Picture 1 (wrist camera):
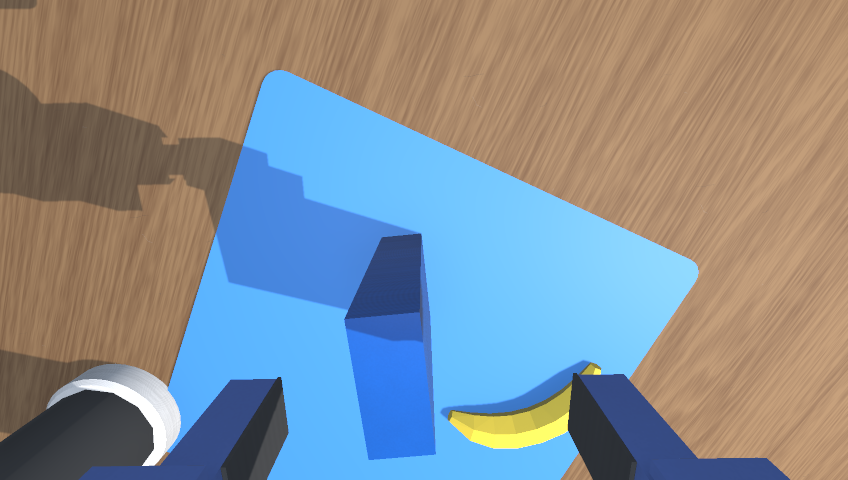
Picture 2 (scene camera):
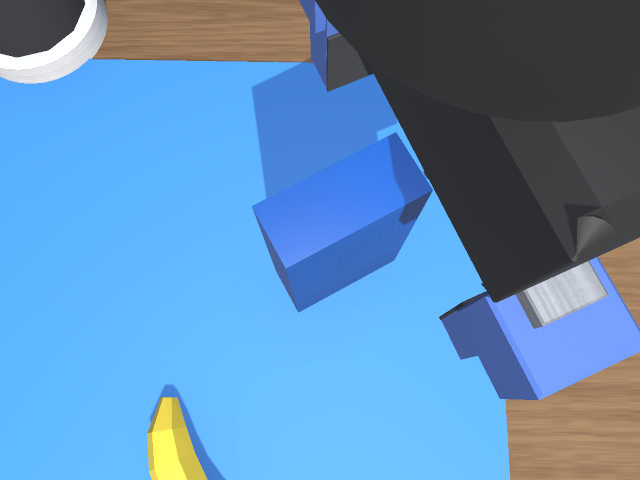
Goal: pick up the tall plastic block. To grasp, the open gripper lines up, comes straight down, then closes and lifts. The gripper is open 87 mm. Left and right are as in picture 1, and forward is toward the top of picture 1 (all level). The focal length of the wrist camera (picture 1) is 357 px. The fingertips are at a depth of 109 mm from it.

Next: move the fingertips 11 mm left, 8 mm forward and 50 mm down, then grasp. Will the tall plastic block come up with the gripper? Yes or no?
Yes

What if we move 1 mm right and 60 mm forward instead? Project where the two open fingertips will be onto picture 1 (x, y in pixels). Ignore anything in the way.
(267, 211) and (598, 206)

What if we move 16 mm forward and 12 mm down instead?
(293, 337) and (560, 333)

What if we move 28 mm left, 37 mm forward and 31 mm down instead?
(231, 260) and (470, 256)
